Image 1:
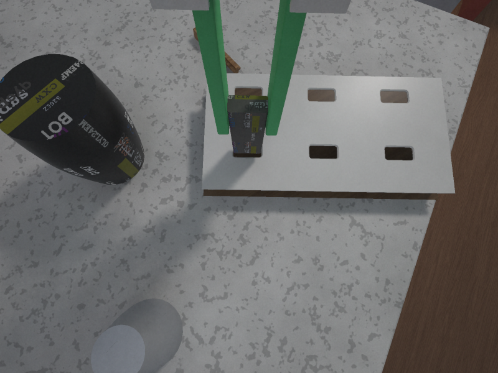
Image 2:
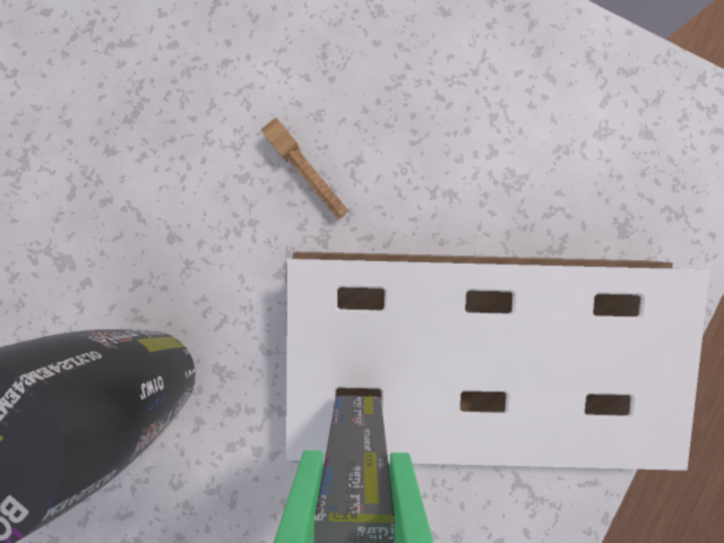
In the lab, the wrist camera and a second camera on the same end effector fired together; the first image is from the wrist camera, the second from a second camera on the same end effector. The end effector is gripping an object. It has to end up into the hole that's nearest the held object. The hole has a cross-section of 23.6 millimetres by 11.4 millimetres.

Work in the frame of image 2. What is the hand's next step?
It's lined up and straight, so guide it straight in.
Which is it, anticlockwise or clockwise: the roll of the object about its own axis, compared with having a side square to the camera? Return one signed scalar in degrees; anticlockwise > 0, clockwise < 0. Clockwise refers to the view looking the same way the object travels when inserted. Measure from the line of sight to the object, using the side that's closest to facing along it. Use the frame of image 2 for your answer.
0
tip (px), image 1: (247, 147)
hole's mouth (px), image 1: (247, 150)
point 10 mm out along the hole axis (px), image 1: (247, 146)
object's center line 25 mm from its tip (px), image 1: (247, 136)
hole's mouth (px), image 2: (358, 399)
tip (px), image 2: (358, 406)
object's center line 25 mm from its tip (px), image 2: (357, 434)
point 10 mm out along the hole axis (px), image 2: (358, 409)
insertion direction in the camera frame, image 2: [0.00, -0.09, 1.00]
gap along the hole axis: 7.5 mm
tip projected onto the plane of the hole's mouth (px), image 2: (358, 399)
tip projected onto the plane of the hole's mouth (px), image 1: (247, 150)
